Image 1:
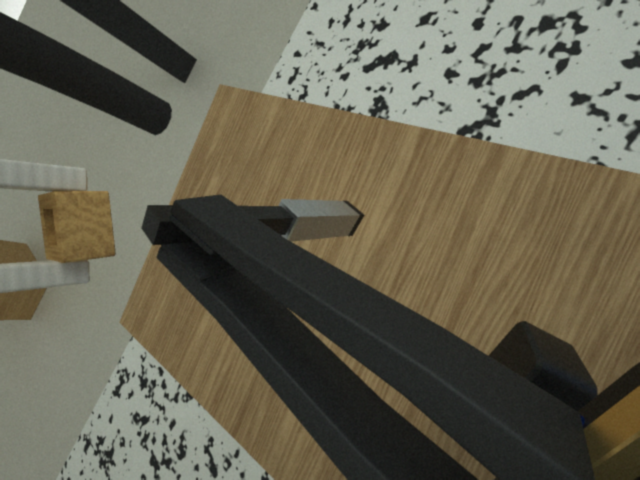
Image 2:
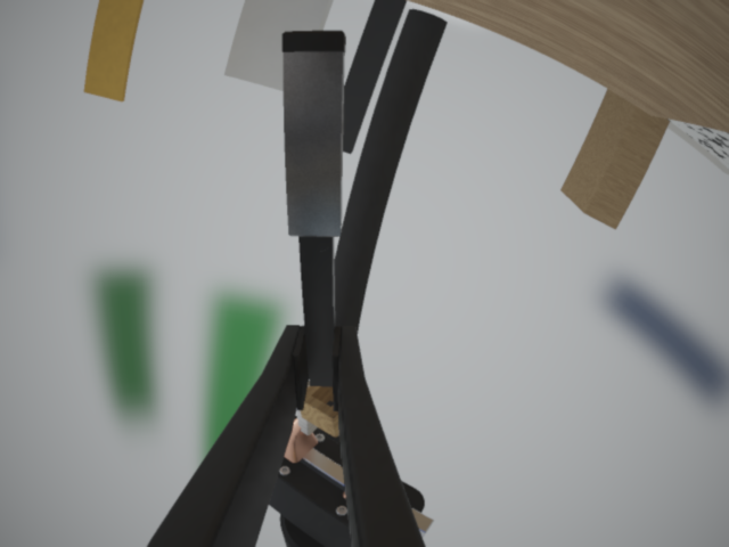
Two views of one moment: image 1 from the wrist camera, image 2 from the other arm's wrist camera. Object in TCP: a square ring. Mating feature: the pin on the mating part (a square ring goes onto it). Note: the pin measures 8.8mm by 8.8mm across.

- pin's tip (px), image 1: [150, 225]
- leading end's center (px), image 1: [101, 223]
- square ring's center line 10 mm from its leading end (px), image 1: [58, 226]
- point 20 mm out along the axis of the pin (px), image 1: [72, 227]
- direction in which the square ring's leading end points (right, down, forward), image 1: [0.65, -0.11, 0.76]
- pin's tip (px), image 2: [323, 377]
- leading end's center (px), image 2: [329, 393]
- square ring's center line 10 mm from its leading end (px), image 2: [331, 410]
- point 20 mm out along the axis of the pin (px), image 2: [325, 413]
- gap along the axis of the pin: 12 mm
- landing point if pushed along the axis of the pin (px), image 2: [327, 370]
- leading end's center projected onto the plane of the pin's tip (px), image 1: [144, 222]

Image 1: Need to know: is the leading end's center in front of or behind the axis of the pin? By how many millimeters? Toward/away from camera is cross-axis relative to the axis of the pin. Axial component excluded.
3 mm behind

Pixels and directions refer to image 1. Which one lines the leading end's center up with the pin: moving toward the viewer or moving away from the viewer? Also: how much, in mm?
3 mm toward

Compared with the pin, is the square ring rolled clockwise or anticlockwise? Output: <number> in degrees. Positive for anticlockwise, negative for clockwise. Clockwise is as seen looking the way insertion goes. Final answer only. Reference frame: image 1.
36.0

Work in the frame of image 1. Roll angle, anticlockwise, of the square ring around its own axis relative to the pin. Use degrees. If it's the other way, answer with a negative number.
36.0

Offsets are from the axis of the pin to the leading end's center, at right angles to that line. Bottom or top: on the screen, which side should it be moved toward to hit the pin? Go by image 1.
bottom
